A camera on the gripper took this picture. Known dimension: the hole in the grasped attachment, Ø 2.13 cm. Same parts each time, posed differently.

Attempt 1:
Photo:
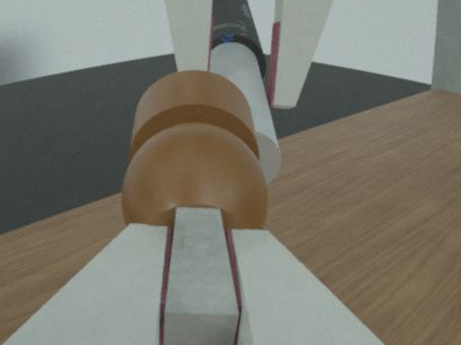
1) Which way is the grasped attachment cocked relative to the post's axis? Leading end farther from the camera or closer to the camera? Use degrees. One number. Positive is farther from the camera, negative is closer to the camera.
-2
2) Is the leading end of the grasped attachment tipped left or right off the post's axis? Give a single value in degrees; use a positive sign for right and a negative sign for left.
-1

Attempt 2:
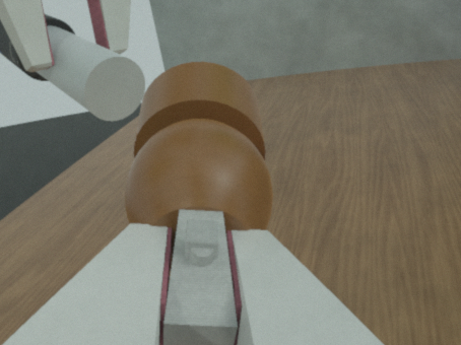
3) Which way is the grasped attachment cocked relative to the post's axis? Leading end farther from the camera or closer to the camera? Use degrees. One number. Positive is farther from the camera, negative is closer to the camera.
+20
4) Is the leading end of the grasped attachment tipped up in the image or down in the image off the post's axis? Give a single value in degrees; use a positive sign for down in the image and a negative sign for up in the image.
-29

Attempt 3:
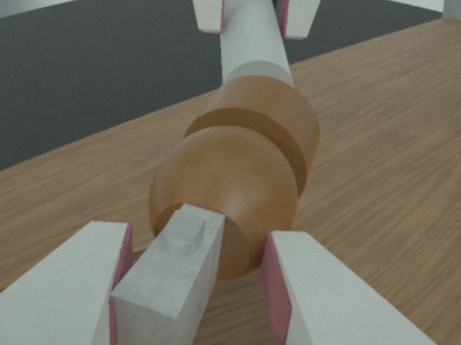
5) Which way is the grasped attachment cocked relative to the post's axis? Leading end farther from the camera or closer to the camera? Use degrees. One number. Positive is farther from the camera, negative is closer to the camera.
+9
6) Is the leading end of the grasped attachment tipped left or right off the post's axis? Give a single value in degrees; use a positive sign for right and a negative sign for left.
+18

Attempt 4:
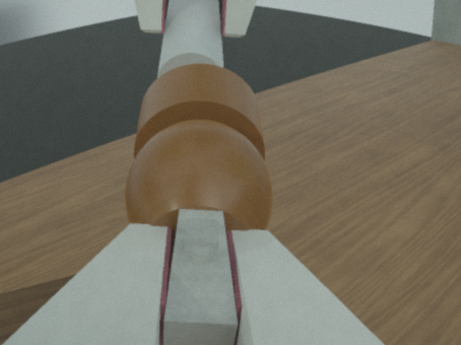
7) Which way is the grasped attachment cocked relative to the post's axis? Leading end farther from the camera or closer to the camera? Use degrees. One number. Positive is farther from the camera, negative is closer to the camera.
0
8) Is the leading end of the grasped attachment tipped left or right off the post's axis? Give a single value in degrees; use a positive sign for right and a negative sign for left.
0
